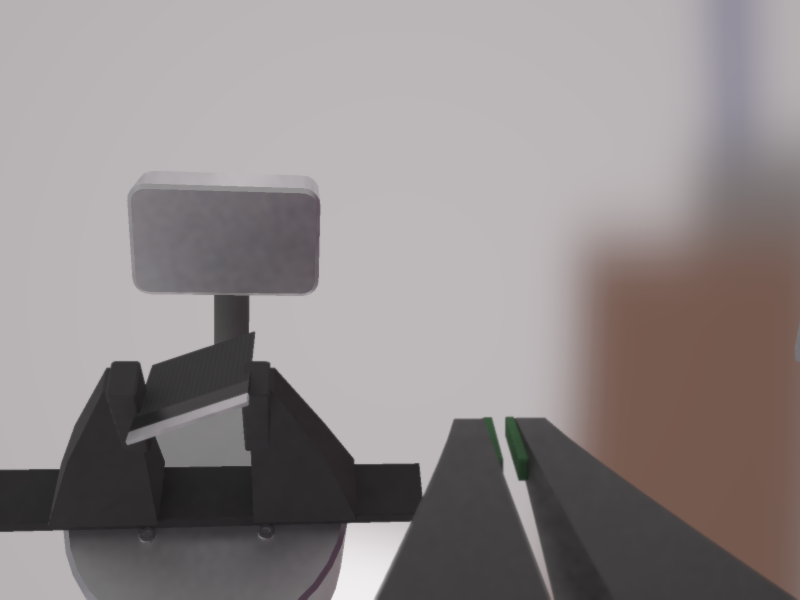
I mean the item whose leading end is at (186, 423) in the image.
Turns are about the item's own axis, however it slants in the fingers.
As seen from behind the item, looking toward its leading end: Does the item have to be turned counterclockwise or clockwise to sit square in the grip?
counterclockwise
